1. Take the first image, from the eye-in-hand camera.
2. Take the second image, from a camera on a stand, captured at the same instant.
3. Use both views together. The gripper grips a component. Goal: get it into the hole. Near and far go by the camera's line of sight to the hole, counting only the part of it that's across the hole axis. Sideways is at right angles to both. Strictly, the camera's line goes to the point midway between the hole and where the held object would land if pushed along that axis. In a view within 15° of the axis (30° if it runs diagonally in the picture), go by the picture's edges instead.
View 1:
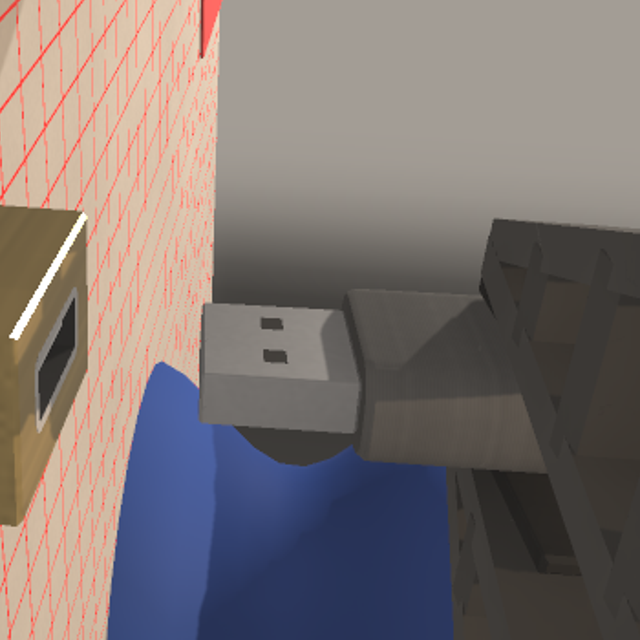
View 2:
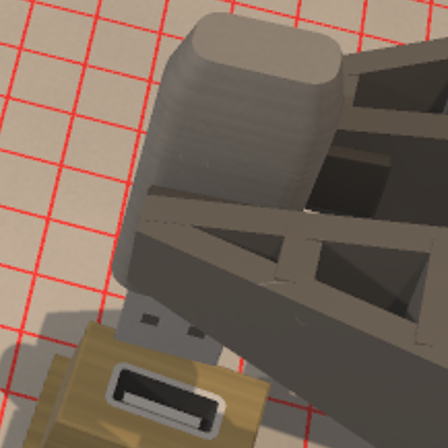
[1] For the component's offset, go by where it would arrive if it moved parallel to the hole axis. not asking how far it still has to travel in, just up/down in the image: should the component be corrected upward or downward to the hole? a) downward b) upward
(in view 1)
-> a
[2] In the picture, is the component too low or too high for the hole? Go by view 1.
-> It's too high in the picture.
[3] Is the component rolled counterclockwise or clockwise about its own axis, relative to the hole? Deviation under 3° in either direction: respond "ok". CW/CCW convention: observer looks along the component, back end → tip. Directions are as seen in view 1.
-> ok
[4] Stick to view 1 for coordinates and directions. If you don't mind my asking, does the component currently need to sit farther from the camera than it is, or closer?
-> closer
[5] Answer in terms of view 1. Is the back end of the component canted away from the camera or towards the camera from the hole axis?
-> Away
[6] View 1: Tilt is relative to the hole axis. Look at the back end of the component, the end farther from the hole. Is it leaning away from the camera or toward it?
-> Away
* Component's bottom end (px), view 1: (200,359)
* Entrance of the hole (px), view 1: (57,356)
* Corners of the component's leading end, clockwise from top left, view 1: (202,301), (201,374), (198,424), (199,347)
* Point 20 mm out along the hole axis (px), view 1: (311,382)
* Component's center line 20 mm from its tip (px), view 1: (453,375)
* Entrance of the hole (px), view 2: (165,400)
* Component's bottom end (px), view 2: (168,339)
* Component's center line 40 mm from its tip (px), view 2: (247,104)
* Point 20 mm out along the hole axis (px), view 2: (218,314)
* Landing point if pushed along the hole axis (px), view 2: (141,385)
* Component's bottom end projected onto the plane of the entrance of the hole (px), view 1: (67,346)
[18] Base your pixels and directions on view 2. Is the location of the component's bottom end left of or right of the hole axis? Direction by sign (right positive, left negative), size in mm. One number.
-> -3.4
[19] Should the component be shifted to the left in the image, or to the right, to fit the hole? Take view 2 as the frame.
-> It should be shifted to the right.
